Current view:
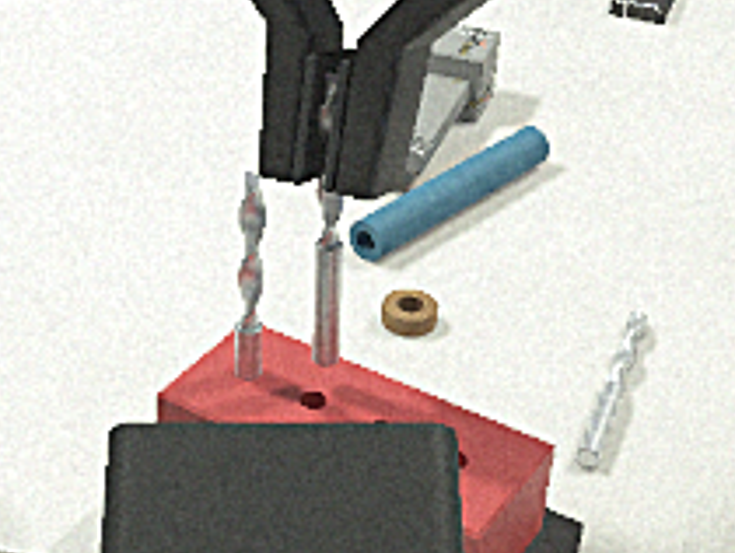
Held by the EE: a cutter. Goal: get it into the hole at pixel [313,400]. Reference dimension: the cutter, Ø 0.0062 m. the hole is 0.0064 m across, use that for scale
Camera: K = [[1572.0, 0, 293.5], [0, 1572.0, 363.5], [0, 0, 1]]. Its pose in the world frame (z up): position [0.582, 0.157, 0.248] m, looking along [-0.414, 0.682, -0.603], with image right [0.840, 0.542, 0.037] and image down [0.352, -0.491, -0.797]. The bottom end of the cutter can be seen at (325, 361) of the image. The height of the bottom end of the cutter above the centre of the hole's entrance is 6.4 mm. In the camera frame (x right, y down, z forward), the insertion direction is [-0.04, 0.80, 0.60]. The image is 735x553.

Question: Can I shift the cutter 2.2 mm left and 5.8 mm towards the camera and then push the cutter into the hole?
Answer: Not yet. Tilt the cutter's upper end 4.0 degrees towards the camera, pivoting on its leading end. Then make that move, and push it straight in.

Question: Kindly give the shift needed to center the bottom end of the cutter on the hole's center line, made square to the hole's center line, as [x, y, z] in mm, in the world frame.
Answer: [1.0, -6.1, 0.0]

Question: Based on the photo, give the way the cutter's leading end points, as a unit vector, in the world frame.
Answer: [0.06, -0.05, -1.00]

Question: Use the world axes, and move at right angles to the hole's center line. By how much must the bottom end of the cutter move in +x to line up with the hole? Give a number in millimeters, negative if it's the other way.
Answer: +1.0

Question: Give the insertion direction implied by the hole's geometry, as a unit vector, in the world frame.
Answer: [0.00, 0.00, -1.00]

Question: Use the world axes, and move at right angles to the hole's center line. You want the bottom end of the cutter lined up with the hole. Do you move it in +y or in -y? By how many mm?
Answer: -y, 6.1 mm
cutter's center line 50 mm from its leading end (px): (331, 152)
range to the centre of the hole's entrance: 34.2 cm
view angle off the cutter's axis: 57.0 degrees
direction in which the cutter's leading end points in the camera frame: [-0.01, 0.84, 0.55]
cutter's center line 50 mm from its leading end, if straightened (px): (338, 160)
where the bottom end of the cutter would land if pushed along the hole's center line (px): (324, 384)
